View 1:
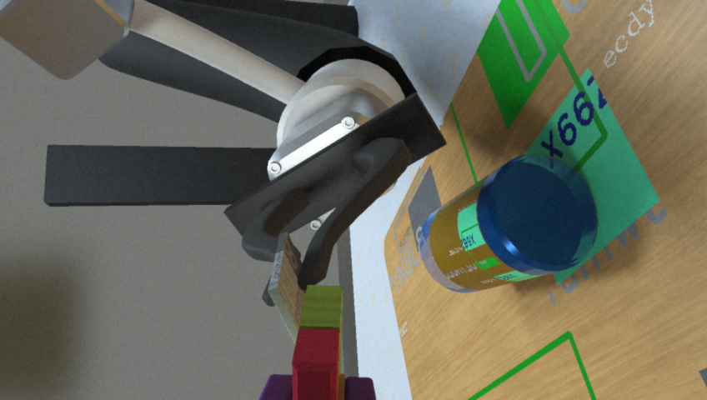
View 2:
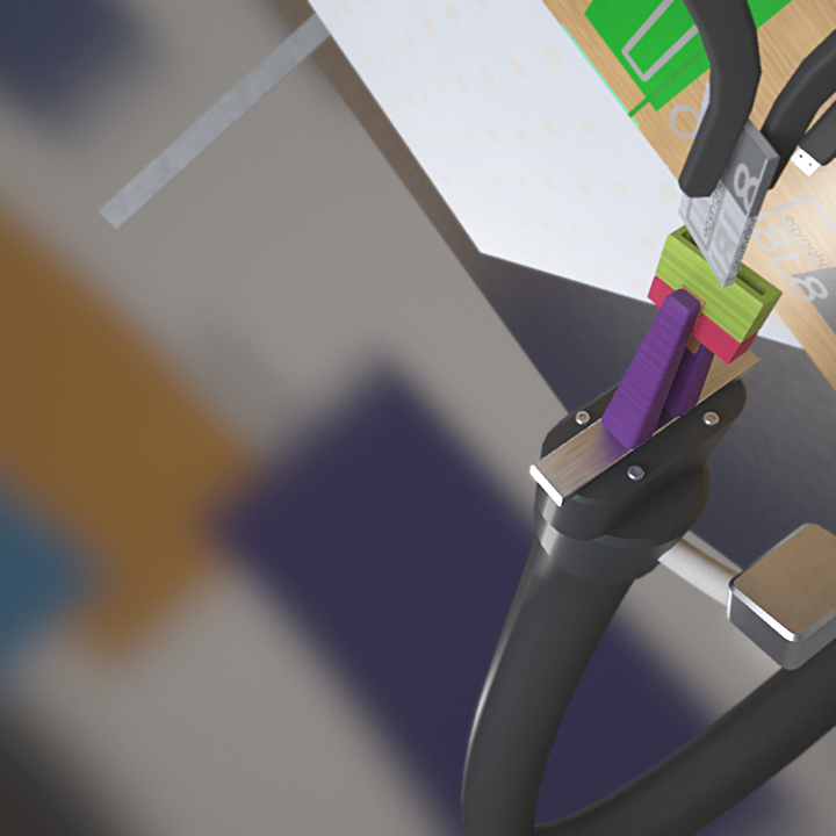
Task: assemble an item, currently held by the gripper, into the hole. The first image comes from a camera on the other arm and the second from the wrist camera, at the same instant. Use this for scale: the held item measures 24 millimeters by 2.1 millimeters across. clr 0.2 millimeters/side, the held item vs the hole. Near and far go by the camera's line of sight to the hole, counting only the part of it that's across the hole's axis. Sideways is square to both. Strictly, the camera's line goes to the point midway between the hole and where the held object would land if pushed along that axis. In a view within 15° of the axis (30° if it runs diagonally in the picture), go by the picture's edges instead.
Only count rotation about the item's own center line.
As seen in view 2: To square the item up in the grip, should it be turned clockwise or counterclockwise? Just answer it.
clockwise
